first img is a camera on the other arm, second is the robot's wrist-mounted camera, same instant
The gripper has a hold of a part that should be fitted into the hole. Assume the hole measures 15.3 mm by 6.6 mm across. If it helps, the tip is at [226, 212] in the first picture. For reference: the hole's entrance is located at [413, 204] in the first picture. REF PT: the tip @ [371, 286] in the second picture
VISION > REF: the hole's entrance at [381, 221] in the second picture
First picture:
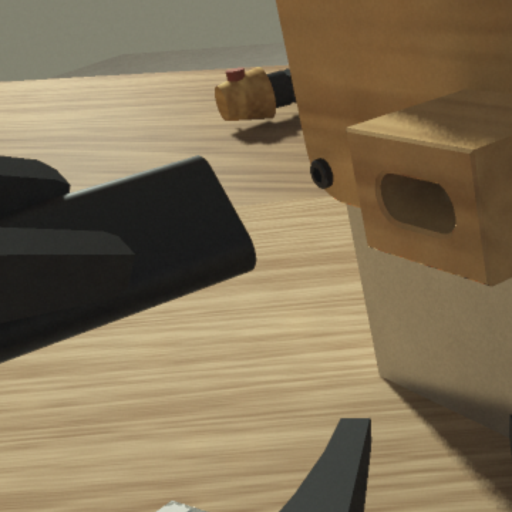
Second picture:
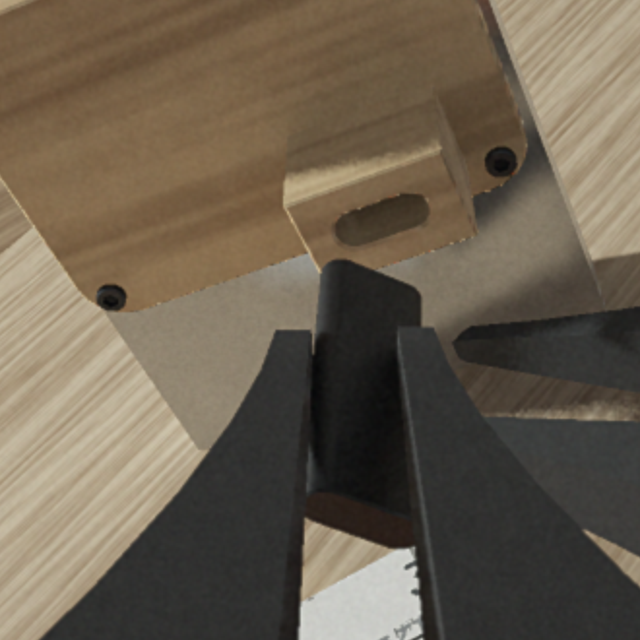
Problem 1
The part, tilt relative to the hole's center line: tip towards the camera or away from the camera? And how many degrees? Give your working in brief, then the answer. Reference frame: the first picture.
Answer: Tip at [226, 212]
10 mm back along its center line: [139, 241]
If it were straight, that would be at [141, 242]
The difference has a component of 1.5 px away from the camera
At about 3.15 px/mm, that's 1.5 / 3.15 = 0.5 mm
Its back end leans asin(0.5 / 10) = 3° that way, so its tip points towards the camera
Answer: towards, 3 degrees
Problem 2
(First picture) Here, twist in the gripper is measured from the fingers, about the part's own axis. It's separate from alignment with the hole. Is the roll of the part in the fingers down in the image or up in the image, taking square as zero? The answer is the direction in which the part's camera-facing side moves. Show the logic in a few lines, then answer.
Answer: Across its tip, its midline runs from [196, 159] to [256, 266]
Square in the fingers, that would run from [196, 180] to [258, 246]
So it's rolled about 27° down in the image
Answer: down
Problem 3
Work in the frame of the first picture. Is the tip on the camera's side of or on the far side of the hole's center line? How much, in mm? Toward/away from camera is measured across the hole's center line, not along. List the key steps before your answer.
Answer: The first picture: tip at [226, 212], hole at [413, 204]
The second picture: tip at [371, 286], hole at [381, 221]
Let g be the gap along the axis, d the offset away from the first picture's camera, and s the offset downward in the first picture
s ≈ -6.6 mm
In the first picture it looks 19.2 mm out along the axis: 0.84 g + 0.55 d + 0.02 s = 19.2
In the second picture it looks -1.8 mm across the axis (right is positive): -0.78 d + 0.62 s = -1.8
Solving: g = 24.9 mm, d = -2.9 mm
Answer: camera's side, 2.9 mm
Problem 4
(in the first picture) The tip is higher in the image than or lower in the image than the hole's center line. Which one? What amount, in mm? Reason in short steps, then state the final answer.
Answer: Tip at [226, 212], hole at [413, 204]
Gap along the axis ≈ 25.1 mm
Pushed straight in, it lands at [407, 148]
Its miss has a component of 54.5 px up in the image
Scale that way ≈ 8.2 px/mm
Offset = 54.5 / 8.2 = 6.6 mm
Answer: higher, 6.6 mm
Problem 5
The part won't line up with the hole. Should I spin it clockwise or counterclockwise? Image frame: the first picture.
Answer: Spin it 48° counterclockwise.
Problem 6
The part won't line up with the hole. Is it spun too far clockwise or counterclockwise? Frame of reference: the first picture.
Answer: It's spun 48° too far clockwise.
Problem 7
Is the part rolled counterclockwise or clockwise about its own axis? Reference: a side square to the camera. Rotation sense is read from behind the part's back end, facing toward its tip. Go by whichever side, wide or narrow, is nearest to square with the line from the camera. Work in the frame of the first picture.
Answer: counterclockwise
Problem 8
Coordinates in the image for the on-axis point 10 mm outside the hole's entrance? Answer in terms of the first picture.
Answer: [348, 229]
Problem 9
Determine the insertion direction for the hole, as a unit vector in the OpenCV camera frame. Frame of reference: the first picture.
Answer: [0.77, -0.37, 0.52]
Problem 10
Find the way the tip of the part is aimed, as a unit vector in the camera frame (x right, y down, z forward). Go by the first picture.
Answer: [0.80, -0.36, 0.49]
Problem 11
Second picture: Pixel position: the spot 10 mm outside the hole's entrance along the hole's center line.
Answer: [383, 260]
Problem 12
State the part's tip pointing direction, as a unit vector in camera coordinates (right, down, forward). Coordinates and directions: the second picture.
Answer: [0.04, -0.59, 0.81]
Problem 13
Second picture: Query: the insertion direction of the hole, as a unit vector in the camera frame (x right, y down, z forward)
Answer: [-0.01, -0.57, 0.82]
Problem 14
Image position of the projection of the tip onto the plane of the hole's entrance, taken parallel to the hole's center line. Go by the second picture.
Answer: [367, 183]
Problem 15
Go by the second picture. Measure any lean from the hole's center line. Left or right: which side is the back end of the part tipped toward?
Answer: Left
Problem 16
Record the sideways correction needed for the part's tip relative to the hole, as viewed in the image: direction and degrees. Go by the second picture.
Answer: Left, 3°
